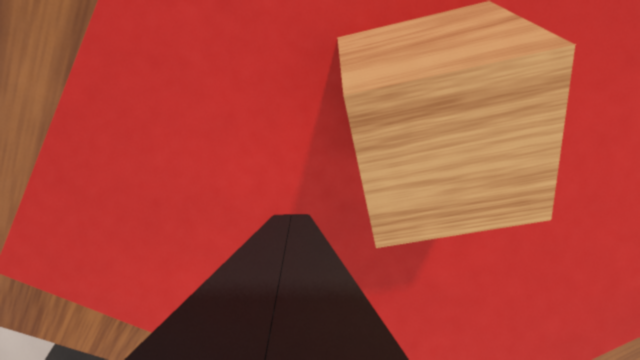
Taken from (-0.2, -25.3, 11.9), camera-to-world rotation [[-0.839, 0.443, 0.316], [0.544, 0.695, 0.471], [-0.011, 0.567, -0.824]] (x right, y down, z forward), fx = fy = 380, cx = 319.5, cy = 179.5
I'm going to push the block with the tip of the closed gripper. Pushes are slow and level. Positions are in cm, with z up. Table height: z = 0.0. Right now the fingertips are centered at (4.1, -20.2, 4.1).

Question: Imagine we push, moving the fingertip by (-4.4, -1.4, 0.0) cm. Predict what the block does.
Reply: It slides, and turns clockwise by about 35° (seen from above).

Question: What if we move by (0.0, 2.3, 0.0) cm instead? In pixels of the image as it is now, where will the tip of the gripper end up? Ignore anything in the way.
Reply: (337, 269)

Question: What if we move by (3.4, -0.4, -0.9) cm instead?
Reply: (196, 236)

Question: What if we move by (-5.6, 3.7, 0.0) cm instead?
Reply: (540, 223)

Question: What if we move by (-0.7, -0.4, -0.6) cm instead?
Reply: (307, 185)

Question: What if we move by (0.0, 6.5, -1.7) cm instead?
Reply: (392, 298)

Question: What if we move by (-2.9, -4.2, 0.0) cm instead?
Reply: (286, 17)

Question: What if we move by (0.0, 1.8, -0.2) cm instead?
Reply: (327, 253)

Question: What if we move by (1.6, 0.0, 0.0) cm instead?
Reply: (245, 243)
